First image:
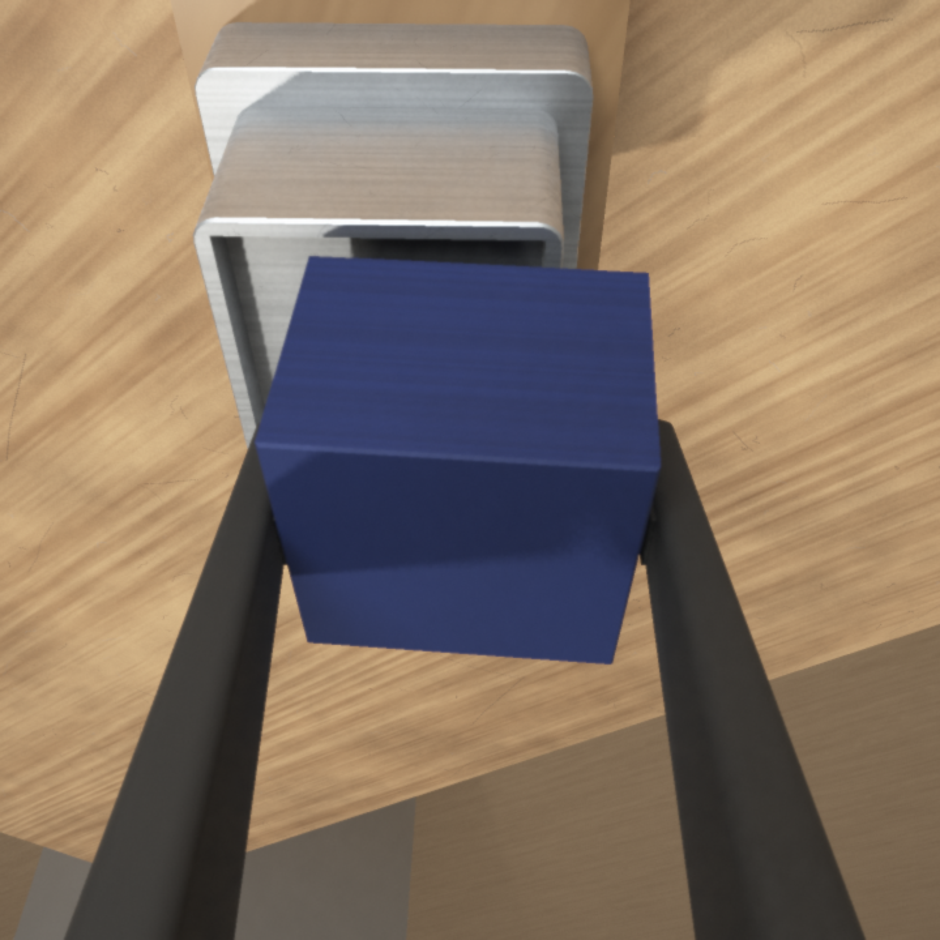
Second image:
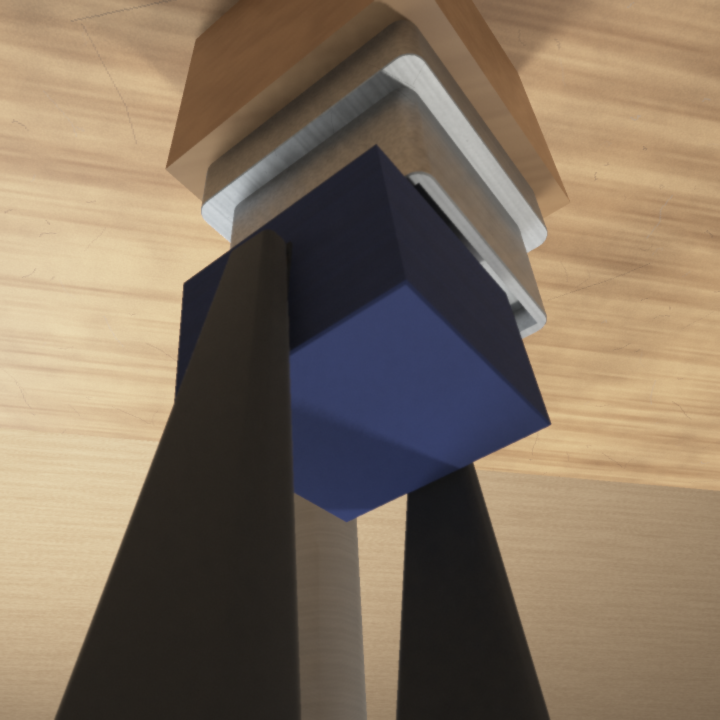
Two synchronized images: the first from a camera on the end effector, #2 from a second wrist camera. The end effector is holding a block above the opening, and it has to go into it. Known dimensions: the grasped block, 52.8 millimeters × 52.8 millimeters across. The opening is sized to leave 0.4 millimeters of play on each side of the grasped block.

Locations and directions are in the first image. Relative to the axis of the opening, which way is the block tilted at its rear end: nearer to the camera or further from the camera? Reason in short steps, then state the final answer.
If it were straight, the block would be seen about 43° from end-on
It's seen about 46° from end-on
Its rear end leans 46 - 43 = 3° further from the camera, so its leading end points nearer to the camera
So: Further
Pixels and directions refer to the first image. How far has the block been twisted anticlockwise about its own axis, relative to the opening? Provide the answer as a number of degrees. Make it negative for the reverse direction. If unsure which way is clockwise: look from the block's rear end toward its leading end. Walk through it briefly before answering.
Across its leading end, its midline runs from (328, 373) to (626, 390)
Matched to the opening, that would run from (328, 374) to (626, 389)
So it's rolled about 0°
So: 0
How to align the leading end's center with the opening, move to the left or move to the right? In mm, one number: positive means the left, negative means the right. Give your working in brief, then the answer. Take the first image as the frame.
Leading end at (476, 382), opening at (388, 364)
Gap along the axis ≈ 4.1 mm
Pushed straight in, it lands at (477, 366)
Its miss has a component of 88.8 px to the right
Scale that way ≈ 5.57 px/mm
Offset = 88.8 / 5.57 = 15.9 mm
So: +15.9
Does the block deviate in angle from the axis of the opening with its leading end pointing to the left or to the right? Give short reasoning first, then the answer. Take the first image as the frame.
Leading end at (476, 382)
30 mm back along its center line: (462, 518)
If it were straight, that would be at (471, 514)
The difference has a component of 8.4 px to the left
At about 6.39 px/mm, that's 8.4 / 6.39 = 1.3 mm
Its rear end leans asin(1.3 / 30) = 2° that way, so its leading end points to the right
So: Right
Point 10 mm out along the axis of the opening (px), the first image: (383, 403)
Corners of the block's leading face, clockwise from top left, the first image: (309, 253), (648, 270), (609, 484), (343, 467)
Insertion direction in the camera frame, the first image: [0.03, -0.75, 0.66]
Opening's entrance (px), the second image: (389, 313)
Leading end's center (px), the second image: (350, 286)
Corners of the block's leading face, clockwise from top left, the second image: (183, 281), (376, 142), (505, 292), (332, 391)
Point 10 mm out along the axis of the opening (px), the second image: (392, 342)
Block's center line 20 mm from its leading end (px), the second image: (359, 351)
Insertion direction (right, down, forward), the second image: [-0.04, -0.74, 0.67]
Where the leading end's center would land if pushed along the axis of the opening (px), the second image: (350, 275)
